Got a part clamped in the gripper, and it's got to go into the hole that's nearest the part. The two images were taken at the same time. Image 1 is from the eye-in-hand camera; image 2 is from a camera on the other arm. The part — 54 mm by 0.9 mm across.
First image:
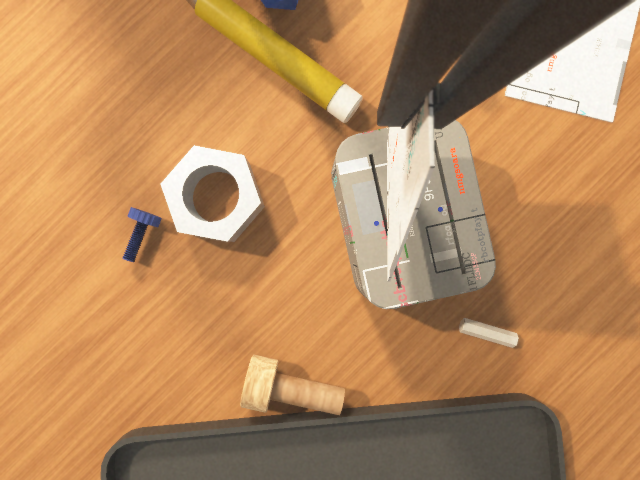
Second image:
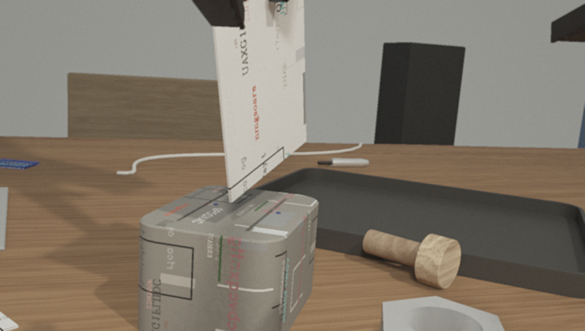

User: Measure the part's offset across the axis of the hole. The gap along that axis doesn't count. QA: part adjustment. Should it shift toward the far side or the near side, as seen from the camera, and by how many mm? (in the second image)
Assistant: Far side, 3.8 mm
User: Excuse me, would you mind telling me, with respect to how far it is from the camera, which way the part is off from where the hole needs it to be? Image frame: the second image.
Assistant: Too near the camera
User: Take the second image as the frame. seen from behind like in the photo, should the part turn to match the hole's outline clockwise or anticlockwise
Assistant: anticlockwise
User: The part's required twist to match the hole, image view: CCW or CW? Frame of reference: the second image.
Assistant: CCW
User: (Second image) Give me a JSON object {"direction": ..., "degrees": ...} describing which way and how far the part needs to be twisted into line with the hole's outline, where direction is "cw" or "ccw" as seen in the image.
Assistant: {"direction": "ccw", "degrees": 15}
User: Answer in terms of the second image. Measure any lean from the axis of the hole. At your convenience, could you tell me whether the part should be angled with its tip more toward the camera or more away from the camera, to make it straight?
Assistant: Toward
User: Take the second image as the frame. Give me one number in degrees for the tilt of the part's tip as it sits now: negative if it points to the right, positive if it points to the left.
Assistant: -6°
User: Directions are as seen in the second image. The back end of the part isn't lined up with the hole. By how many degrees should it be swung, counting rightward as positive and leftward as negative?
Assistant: +6°
